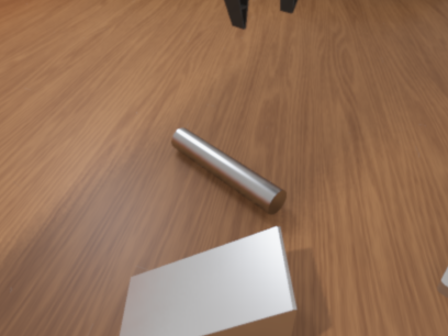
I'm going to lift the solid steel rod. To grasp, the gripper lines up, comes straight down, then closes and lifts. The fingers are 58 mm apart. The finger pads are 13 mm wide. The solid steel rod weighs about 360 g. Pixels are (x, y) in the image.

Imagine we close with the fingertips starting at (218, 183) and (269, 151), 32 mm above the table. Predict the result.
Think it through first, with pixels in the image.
Way in: clear.
Between the pads: nothing. They close 10 mm short of it.
Answer: The fingers miss it, and close on air.
